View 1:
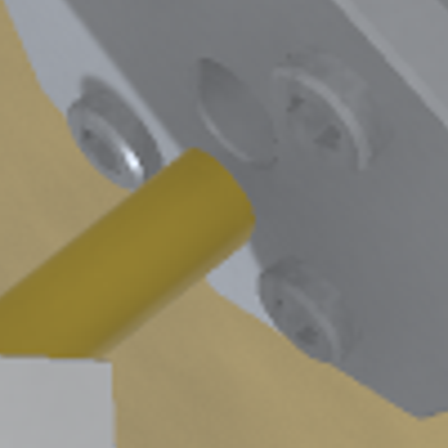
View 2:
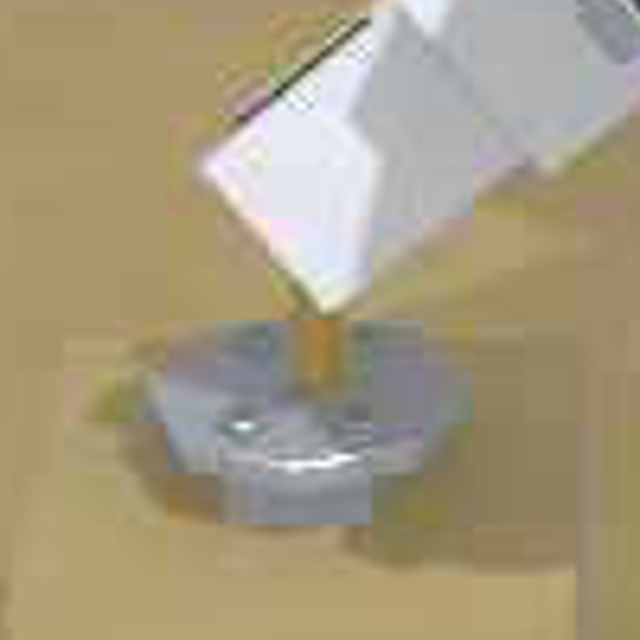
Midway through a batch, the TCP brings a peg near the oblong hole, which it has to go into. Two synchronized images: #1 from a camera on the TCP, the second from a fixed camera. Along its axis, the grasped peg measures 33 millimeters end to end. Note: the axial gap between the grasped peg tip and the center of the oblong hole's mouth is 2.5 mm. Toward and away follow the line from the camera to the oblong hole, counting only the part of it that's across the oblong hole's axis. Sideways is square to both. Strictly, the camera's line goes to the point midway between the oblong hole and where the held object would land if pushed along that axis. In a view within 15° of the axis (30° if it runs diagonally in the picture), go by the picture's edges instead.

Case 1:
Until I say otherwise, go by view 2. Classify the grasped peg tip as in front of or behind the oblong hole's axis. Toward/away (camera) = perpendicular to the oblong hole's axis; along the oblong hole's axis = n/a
In front

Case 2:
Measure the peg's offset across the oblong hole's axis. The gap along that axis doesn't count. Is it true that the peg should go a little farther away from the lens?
Yes

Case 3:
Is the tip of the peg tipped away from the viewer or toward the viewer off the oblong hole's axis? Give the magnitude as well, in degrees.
Toward, 1.1°

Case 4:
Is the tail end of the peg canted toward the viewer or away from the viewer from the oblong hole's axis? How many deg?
Away, 1.1°
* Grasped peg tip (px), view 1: (217, 196)
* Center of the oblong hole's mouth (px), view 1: (233, 114)
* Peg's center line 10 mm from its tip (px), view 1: (67, 314)
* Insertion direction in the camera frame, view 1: [0.75, -0.59, 0.29]
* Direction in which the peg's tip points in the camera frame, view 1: [0.78, -0.55, 0.28]
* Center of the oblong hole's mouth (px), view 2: (311, 381)
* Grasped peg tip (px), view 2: (320, 377)
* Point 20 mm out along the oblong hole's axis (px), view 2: (307, 238)
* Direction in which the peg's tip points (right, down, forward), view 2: [0.05, 0.91, 0.40]
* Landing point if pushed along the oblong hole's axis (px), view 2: (321, 395)
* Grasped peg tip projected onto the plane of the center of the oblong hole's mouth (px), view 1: (252, 165)

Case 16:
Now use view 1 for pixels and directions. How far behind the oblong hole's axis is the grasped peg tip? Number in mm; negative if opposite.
3

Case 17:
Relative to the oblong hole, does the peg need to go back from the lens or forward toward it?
Forward toward the lens, 3 mm.
